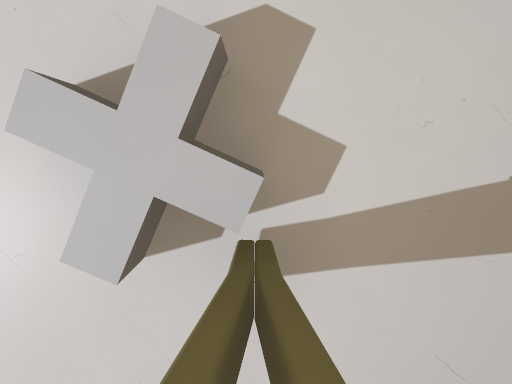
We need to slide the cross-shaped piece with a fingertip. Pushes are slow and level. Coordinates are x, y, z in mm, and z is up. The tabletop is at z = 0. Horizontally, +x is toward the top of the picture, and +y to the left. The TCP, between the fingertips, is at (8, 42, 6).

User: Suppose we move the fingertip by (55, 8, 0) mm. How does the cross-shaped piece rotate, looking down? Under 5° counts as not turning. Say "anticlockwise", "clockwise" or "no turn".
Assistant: anticlockwise
